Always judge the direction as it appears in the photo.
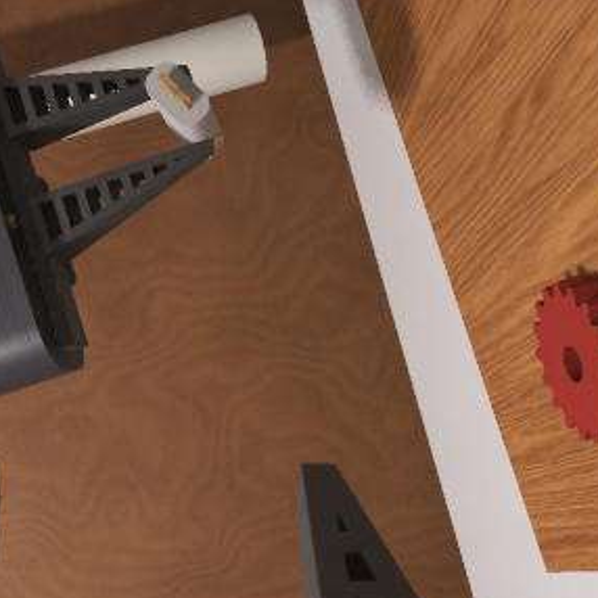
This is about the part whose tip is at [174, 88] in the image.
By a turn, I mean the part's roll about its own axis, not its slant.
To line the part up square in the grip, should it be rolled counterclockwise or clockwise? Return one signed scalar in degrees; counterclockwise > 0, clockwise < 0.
-29

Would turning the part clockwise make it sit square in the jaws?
yes
